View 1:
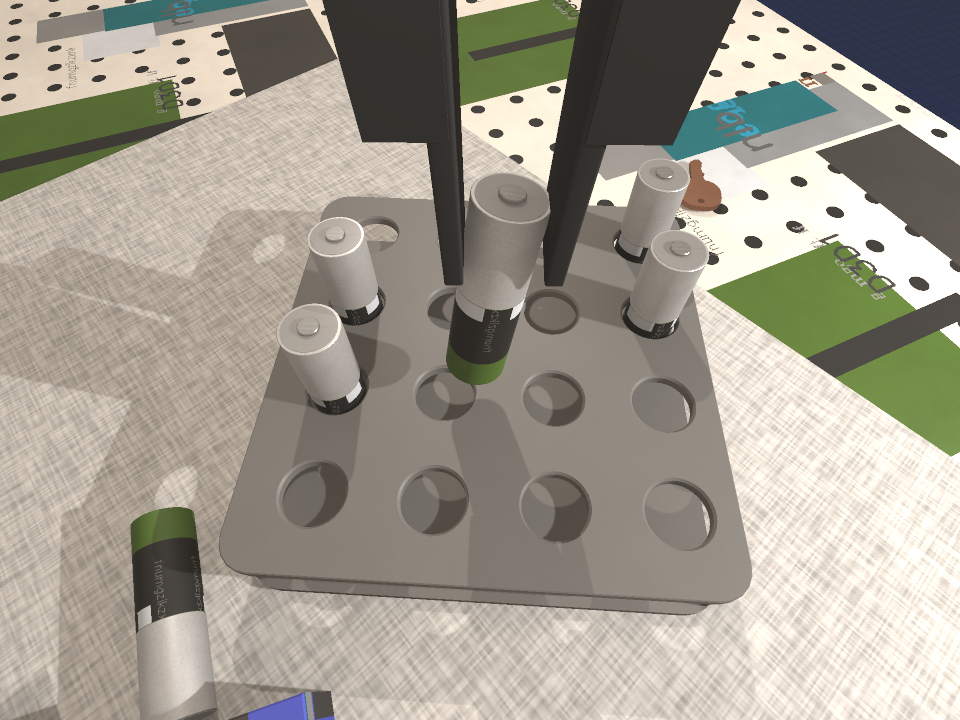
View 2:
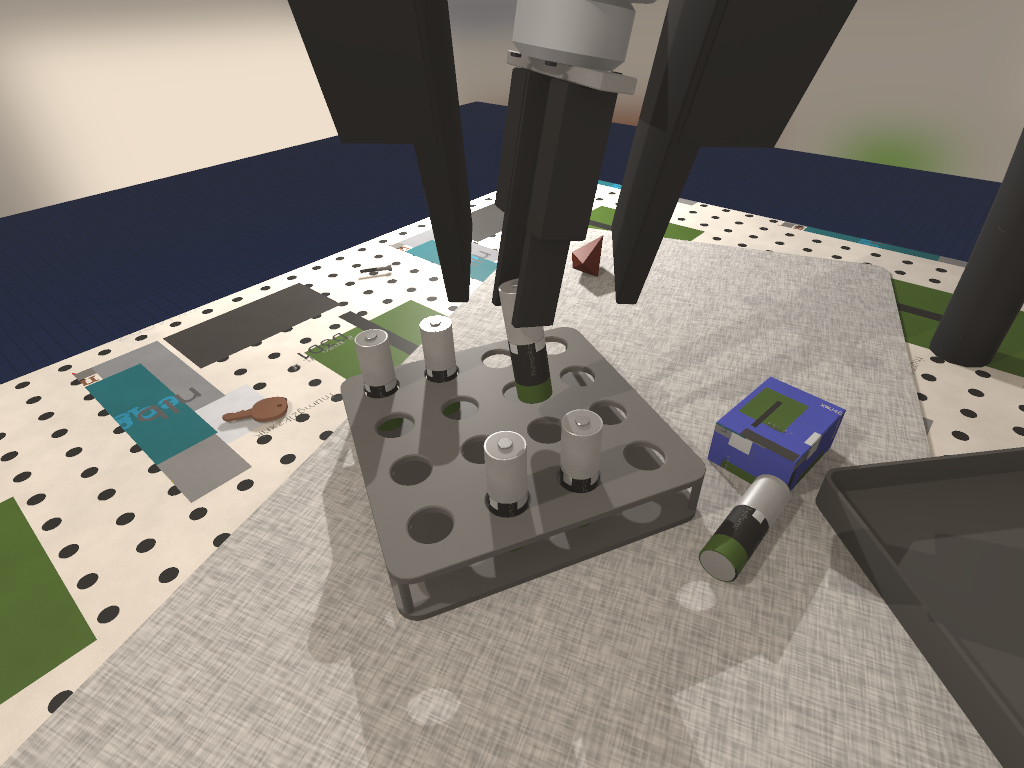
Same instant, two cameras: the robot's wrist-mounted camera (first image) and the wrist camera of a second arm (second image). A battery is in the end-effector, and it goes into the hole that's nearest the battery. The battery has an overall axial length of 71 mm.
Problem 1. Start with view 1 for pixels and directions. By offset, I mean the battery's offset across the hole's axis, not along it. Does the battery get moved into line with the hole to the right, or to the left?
left
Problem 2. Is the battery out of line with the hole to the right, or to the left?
right
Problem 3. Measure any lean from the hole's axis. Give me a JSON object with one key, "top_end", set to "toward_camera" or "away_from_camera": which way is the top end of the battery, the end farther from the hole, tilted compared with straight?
{"top_end": "away_from_camera"}
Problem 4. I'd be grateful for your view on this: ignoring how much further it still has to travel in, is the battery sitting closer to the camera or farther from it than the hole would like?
farther
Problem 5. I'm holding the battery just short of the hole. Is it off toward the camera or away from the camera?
It's off away from the camera.
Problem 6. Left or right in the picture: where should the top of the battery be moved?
Left
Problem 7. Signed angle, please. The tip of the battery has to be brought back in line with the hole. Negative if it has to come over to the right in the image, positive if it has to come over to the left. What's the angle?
-8.5°
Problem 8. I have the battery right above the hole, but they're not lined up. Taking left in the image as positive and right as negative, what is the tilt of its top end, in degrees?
-8.5°
